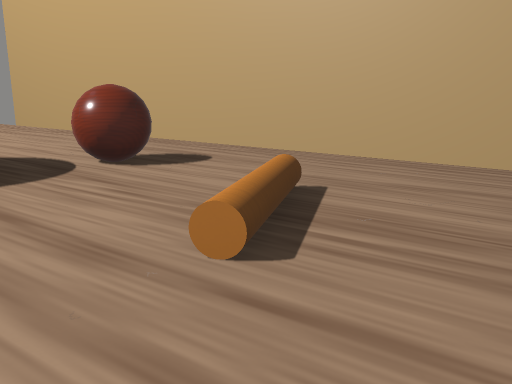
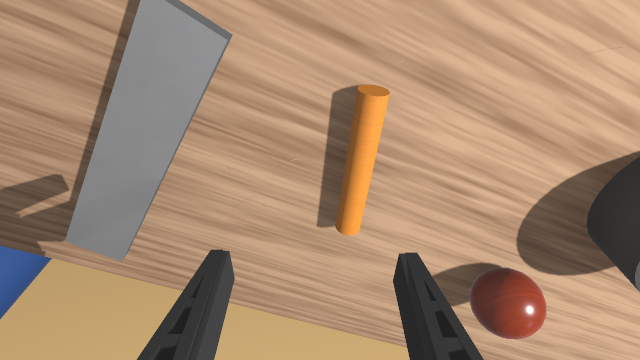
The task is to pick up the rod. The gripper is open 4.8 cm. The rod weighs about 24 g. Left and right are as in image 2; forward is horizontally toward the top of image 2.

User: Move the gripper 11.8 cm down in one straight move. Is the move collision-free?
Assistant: No.

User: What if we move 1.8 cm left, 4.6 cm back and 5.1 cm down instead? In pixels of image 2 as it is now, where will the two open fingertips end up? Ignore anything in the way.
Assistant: (232, 245) and (329, 246)

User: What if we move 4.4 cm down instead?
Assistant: (256, 178) and (376, 180)

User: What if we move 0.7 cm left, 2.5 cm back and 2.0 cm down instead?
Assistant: (235, 268) and (359, 270)

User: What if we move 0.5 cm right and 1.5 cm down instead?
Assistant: (257, 228) and (401, 230)
